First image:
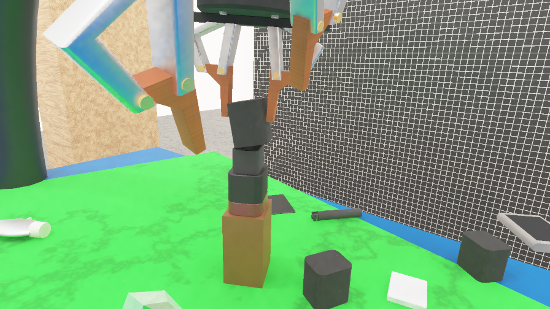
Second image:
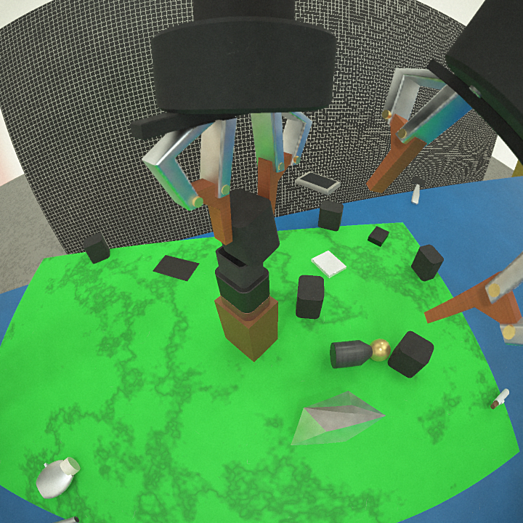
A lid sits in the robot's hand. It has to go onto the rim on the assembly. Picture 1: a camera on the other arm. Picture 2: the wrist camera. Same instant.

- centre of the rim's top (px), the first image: (248, 146)
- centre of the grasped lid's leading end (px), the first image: (254, 142)
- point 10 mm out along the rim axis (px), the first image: (248, 134)
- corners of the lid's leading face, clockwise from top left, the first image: (232, 148), (243, 140), (273, 136), (266, 144)
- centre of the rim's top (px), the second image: (238, 252)
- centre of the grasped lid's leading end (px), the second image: (251, 245)
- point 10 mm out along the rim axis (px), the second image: (237, 240)
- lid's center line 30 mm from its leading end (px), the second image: (239, 209)
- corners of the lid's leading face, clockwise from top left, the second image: (221, 248), (247, 224), (283, 242), (255, 270)
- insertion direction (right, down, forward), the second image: [0.04, 0.72, 0.70]
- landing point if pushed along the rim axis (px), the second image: (252, 251)
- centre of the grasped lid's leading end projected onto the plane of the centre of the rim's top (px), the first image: (254, 148)
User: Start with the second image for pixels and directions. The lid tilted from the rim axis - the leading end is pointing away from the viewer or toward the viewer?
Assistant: away
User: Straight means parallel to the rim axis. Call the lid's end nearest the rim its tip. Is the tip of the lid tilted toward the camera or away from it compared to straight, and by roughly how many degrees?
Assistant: Away from the camera, 4°
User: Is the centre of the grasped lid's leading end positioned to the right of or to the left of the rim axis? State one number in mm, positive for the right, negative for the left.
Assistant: 8.6
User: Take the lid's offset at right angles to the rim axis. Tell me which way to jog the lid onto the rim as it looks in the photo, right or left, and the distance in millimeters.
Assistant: Left, 8.6 millimeters
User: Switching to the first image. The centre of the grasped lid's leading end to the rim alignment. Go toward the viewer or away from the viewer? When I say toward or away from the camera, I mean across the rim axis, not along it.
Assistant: away
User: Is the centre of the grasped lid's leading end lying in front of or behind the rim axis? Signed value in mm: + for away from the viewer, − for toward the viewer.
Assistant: -7.5
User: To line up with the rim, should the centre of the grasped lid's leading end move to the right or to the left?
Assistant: left
